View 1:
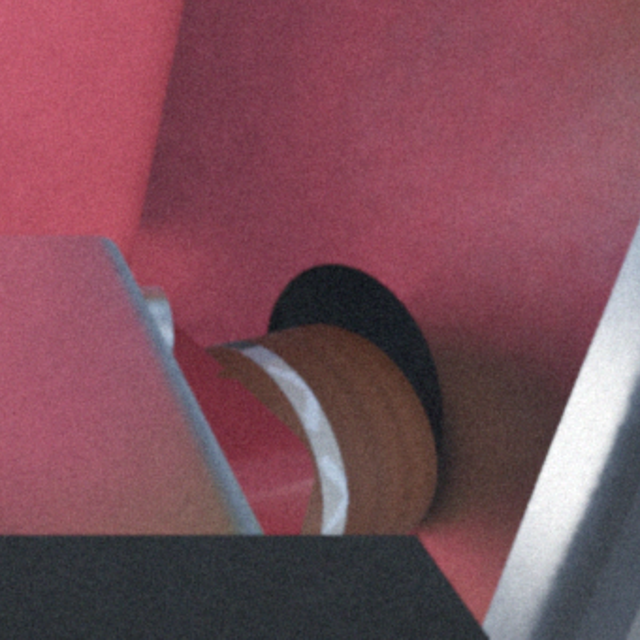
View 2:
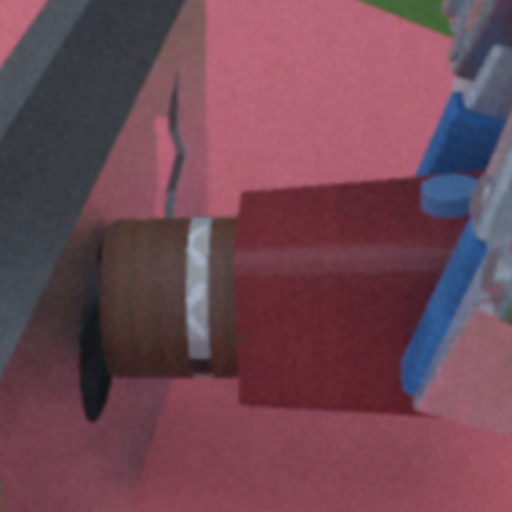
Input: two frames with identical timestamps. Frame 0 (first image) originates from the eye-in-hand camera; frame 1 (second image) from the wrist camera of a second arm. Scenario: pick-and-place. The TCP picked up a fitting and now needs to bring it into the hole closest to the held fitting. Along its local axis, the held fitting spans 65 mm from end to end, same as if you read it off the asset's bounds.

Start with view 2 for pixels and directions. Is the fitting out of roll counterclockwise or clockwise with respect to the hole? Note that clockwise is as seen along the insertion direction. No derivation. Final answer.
clockwise
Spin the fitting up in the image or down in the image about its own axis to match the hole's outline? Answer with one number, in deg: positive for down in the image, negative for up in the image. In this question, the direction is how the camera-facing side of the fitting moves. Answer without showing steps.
2
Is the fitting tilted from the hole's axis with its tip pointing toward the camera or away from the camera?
toward
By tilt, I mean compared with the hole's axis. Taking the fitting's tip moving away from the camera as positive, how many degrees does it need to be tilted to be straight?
3°
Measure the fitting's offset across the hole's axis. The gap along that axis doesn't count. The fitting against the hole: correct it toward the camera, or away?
toward the camera
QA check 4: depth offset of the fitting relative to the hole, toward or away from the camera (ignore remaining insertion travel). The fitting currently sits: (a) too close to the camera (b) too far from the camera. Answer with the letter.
b
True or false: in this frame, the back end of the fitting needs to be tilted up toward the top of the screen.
False
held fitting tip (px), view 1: x=351, y=427
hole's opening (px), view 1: x=343, y=380
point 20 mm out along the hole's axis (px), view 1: x=177, y=399
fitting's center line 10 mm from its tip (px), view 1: x=270, y=448
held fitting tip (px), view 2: x=112, y=299
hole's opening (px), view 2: x=100, y=332
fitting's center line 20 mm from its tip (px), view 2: x=265, y=297
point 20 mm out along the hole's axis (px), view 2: x=252, y=344
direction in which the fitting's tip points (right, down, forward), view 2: [-0.98, 0.00, 0.18]
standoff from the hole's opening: 1.1 mm
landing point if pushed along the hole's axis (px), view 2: x=104, y=298
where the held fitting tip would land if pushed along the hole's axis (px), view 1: x=359, y=425
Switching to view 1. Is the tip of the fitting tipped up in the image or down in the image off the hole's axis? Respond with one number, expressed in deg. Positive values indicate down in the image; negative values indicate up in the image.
-6
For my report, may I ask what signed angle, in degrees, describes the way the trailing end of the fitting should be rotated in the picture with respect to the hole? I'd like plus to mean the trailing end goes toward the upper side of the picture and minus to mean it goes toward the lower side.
+6°
